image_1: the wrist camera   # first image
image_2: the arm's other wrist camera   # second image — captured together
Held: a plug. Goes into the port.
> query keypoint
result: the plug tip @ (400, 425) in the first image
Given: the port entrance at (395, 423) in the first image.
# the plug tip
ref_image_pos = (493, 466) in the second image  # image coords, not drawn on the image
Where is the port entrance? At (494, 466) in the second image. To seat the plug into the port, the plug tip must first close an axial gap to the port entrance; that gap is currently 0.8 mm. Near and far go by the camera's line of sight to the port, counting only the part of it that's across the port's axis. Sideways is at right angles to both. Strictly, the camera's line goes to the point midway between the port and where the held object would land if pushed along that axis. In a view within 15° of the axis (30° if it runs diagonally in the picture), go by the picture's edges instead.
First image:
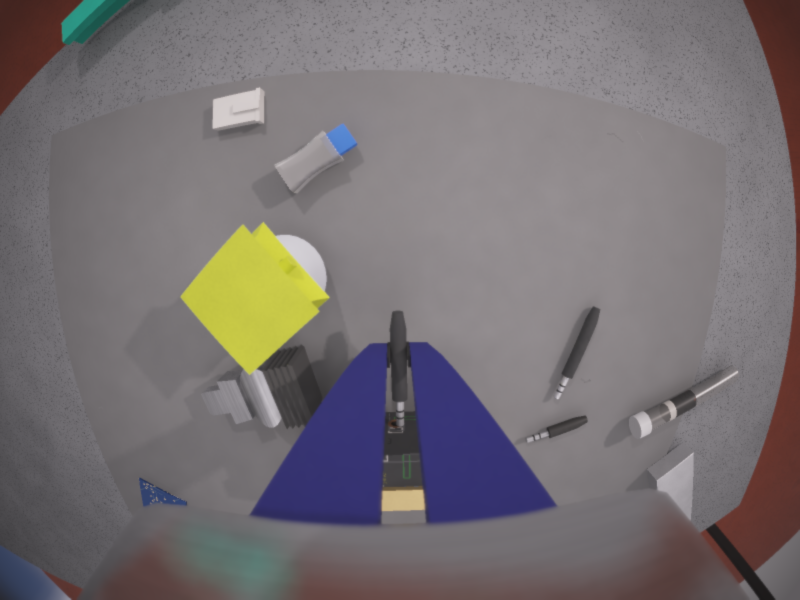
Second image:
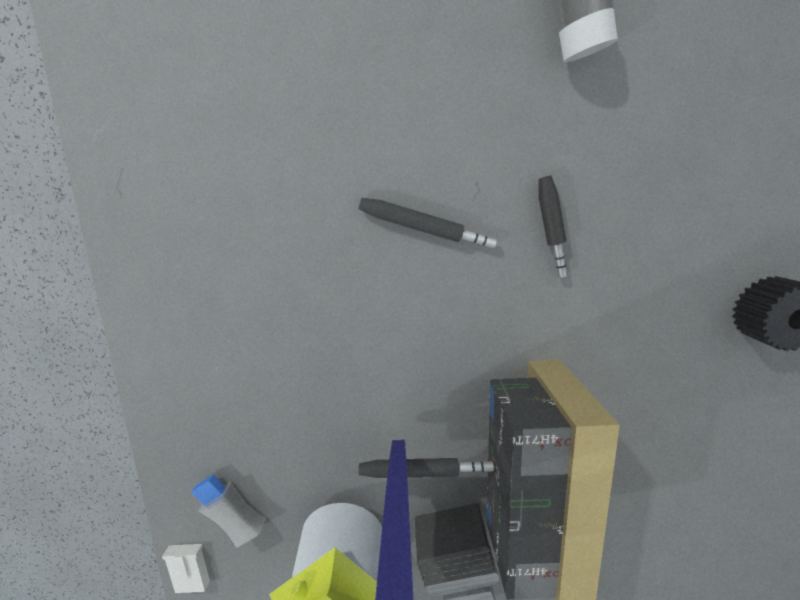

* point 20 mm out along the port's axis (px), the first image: (394, 386)
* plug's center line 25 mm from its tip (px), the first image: (399, 376)
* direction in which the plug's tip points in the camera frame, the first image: [0.02, 0.97, 0.24]
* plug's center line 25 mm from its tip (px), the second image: (430, 467)
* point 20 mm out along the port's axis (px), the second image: (444, 468)
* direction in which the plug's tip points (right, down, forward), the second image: [1.00, -0.03, -0.03]
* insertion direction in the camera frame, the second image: [1.00, -0.04, -0.01]
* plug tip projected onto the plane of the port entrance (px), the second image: (495, 466)
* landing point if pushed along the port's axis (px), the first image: (400, 426)
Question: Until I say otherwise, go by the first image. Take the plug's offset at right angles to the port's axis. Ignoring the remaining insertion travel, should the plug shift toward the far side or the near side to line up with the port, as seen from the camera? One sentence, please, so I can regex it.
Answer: It should shift toward the far side.
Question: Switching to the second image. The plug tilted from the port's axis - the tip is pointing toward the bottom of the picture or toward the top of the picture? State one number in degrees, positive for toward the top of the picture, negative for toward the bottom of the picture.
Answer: -1.0
